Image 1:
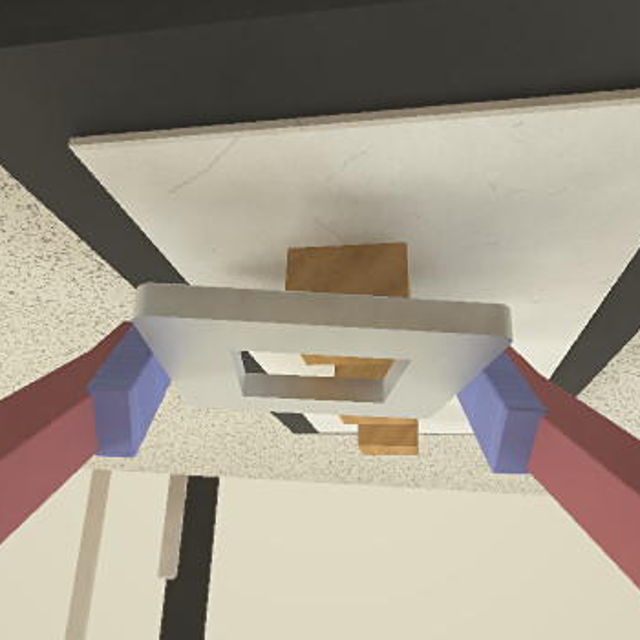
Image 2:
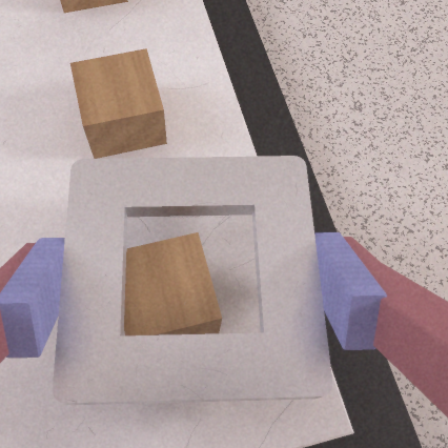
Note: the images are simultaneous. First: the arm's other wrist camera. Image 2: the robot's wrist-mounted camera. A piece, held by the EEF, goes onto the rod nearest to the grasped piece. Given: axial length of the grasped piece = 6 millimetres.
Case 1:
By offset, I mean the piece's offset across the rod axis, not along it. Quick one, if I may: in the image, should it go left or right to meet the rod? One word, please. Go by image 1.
right

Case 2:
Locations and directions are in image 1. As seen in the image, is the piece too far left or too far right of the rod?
Too far left

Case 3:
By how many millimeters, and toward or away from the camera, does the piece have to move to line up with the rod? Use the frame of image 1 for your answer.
1.6 mm toward the camera.

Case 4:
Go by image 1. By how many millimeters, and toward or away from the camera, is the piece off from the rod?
1.6 mm away from the camera.

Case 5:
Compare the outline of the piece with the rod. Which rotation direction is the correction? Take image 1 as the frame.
Counterclockwise
